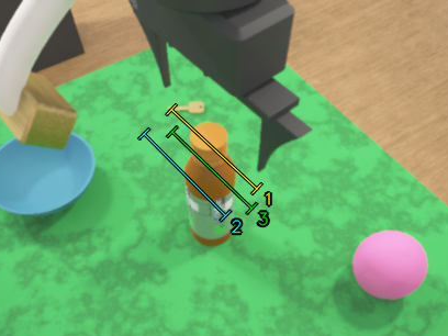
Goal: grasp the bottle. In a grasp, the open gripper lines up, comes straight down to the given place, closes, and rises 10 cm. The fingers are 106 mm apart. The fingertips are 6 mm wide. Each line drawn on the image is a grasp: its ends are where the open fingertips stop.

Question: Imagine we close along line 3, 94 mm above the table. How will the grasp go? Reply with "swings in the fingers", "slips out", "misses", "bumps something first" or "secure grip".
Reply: secure grip
